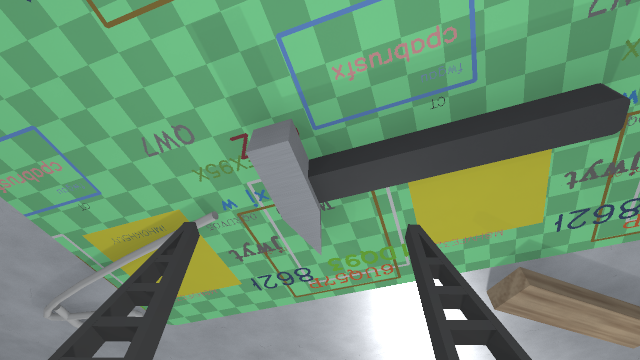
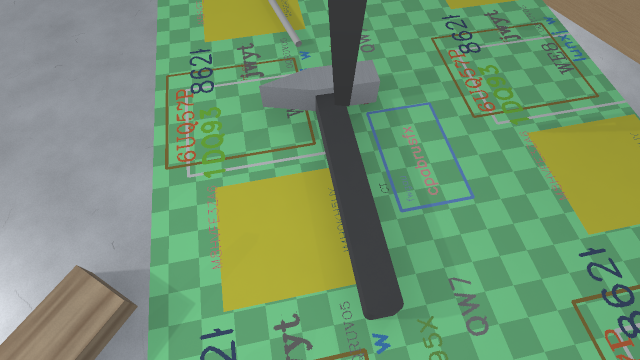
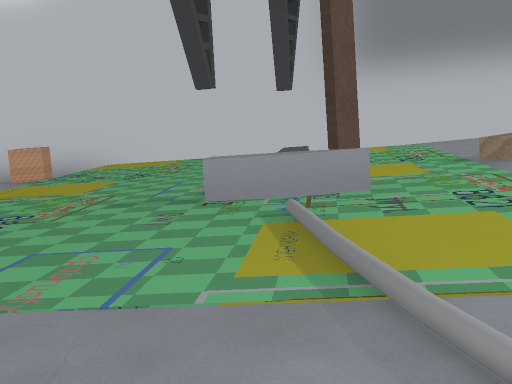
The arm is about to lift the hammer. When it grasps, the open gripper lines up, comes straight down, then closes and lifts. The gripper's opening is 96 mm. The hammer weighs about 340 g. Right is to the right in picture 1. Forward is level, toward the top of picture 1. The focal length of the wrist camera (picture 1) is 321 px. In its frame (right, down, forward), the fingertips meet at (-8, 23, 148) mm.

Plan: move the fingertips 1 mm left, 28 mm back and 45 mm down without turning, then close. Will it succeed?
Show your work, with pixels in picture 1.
Open fingertips: (228, 205) and (382, 207)
Their height above the table: 15 mm
Way in: clear.
The fingers overlap it by 8 mm from their tips.
Width at the pads: 24 mm
Once gripped, the pads press on it about 10° from head-on.
Weight: about 340 g
Center of mass: (309, 181), 18 mm horizontally from the middle of where it's gripped
The pads can hold that.
Answer: Yes

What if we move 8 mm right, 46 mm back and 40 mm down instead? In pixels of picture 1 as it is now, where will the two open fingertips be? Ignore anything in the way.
(245, 232) and (394, 233)

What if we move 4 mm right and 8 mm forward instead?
(201, 215) and (417, 218)
